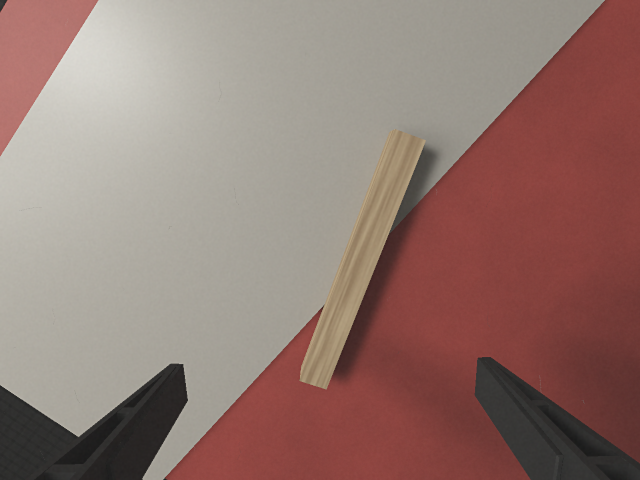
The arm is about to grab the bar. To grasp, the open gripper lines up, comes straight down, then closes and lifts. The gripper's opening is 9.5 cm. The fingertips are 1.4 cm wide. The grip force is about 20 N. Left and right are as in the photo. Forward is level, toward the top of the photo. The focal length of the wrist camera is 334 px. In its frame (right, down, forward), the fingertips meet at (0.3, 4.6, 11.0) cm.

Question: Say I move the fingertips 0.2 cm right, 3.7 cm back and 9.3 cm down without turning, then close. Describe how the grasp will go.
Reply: It's held firmly, and lifts cleanly.

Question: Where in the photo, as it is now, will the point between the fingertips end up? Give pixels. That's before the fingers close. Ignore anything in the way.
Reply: (330, 339)
